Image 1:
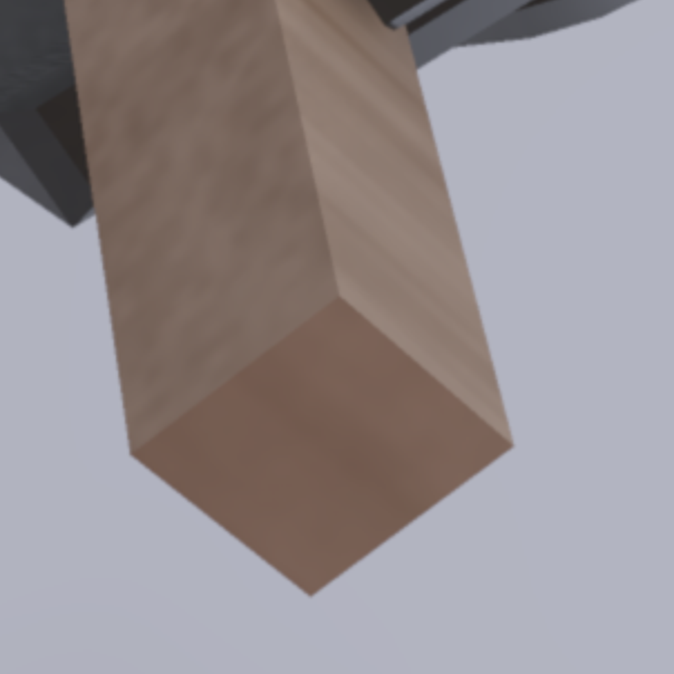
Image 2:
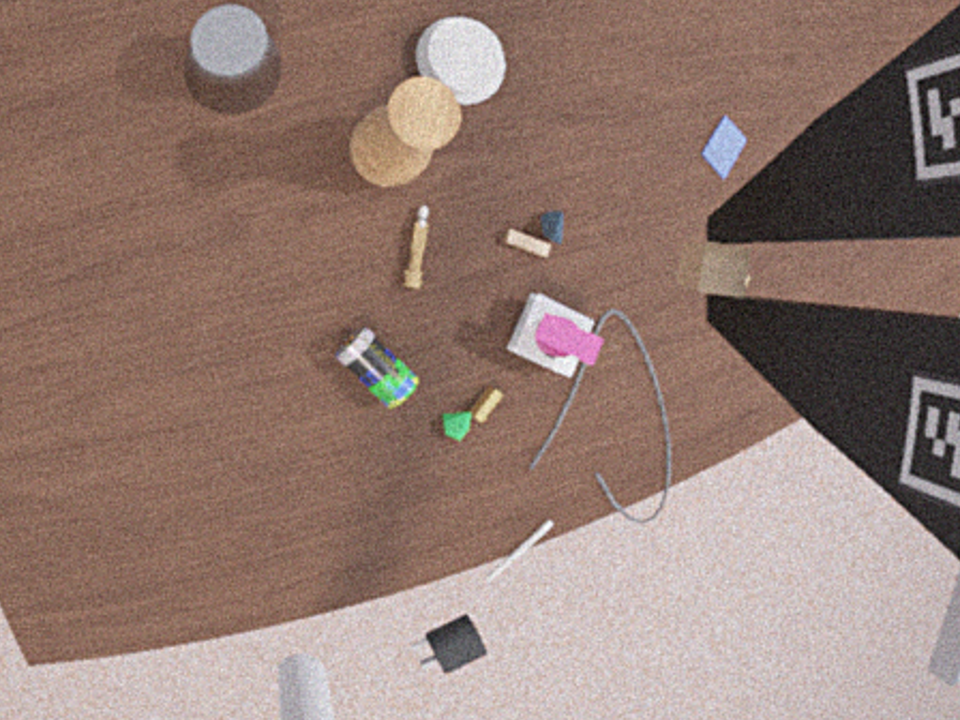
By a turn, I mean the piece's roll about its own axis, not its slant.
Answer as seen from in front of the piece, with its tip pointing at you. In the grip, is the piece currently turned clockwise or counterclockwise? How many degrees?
counterclockwise, 7 degrees

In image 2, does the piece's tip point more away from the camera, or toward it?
away
